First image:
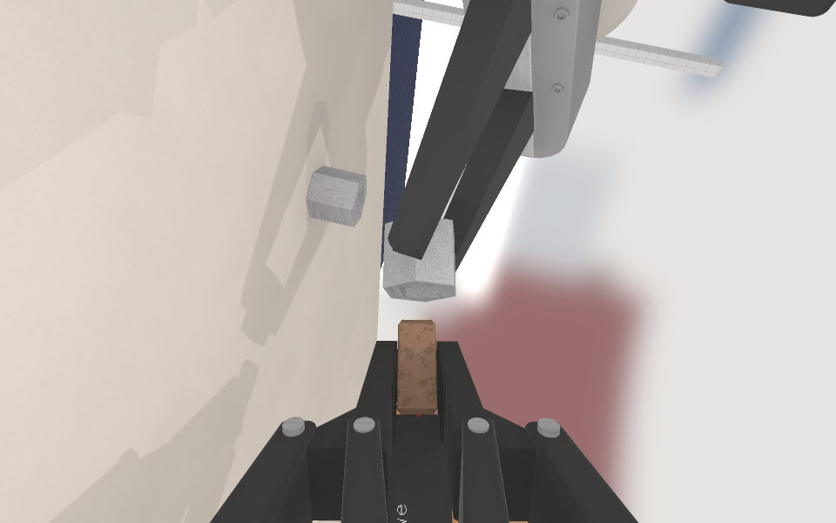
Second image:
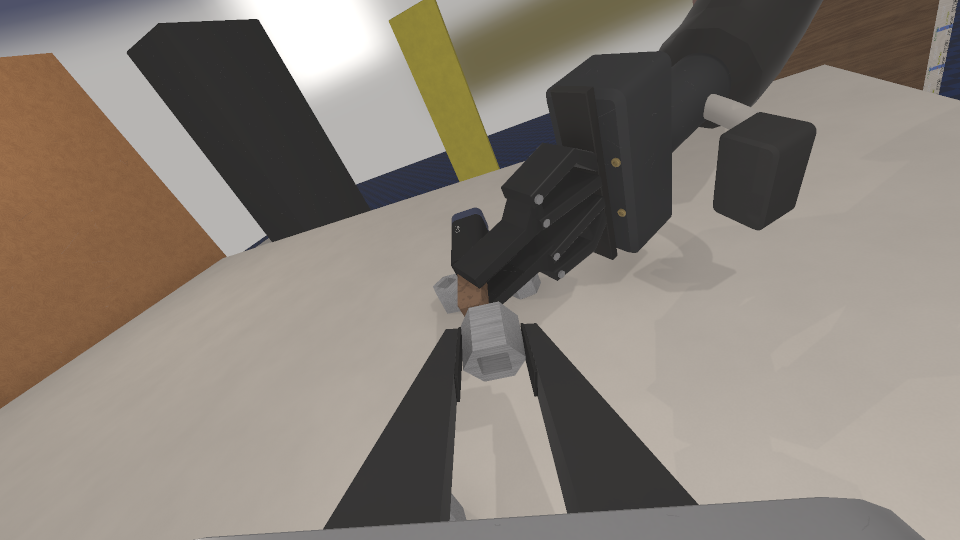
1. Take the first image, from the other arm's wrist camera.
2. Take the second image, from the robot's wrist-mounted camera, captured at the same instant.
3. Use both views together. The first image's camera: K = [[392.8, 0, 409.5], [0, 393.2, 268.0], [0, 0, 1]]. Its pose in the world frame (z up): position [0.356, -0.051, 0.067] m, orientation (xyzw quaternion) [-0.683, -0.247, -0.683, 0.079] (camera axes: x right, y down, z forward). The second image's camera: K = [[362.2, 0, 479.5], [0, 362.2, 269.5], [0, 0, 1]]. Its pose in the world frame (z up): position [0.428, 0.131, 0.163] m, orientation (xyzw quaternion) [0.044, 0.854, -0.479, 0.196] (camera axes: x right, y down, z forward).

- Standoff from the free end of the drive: 9 mm
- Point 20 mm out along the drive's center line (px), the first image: x=416, y=270
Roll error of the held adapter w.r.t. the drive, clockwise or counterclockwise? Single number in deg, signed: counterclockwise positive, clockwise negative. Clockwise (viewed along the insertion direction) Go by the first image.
-9
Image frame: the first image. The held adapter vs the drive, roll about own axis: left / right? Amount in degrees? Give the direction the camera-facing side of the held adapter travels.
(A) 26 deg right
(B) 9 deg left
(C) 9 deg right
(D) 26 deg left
B
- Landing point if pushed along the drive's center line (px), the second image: x=487, y=306
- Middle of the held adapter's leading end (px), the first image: x=420, y=292
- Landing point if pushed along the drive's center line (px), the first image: x=420, y=317
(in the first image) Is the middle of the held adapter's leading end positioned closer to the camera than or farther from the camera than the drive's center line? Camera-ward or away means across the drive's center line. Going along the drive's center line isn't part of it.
Closer
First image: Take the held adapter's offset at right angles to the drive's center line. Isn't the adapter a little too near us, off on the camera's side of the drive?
Yes
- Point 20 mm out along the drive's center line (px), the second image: x=475, y=346
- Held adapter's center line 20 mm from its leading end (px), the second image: x=493, y=357
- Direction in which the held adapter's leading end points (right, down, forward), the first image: [-0.01, 0.95, -0.33]
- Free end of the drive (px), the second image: x=473, y=312
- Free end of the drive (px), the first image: x=416, y=323
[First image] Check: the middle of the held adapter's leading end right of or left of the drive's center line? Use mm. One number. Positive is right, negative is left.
1
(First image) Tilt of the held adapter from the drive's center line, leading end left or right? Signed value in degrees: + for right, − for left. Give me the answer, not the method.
-1
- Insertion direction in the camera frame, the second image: [-0.04, -0.69, 0.73]
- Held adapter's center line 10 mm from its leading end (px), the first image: x=420, y=264
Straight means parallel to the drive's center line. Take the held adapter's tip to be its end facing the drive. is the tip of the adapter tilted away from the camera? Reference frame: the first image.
yes
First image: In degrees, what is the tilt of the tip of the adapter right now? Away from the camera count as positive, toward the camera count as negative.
+3°
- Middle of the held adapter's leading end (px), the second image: x=488, y=320
